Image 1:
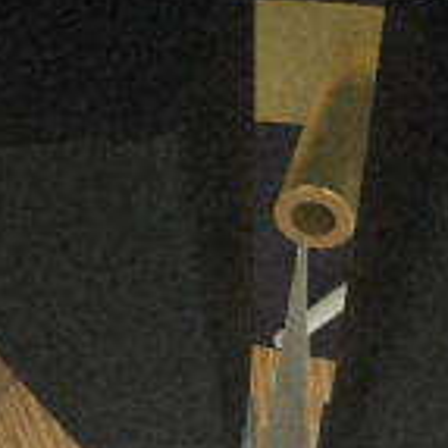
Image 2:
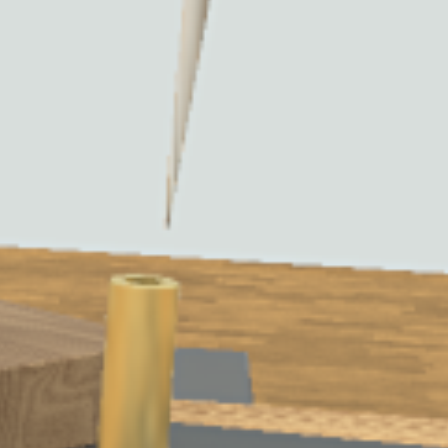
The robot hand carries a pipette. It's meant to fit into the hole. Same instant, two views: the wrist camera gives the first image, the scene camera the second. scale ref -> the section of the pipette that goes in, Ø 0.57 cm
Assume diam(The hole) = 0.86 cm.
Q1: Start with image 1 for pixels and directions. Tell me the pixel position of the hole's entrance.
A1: (313,219)

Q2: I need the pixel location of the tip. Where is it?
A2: (303,236)

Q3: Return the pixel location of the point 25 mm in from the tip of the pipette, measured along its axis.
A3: (297,314)

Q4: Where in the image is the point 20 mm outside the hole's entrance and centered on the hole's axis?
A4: (295,278)

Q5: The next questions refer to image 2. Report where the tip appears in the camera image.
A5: (165,229)

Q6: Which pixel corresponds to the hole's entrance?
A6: (144,280)

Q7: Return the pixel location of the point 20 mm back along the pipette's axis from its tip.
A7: (177,140)

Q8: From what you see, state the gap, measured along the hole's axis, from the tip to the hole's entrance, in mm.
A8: 11.6 mm

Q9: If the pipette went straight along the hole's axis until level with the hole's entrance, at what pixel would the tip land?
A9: (161,282)

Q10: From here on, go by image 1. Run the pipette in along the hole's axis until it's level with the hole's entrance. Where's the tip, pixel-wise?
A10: (313,203)

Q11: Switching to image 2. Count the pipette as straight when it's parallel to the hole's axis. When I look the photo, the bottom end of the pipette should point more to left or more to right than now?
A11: right

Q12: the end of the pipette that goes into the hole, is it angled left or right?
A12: left

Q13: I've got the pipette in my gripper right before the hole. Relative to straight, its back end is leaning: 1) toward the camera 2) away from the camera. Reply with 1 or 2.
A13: 1
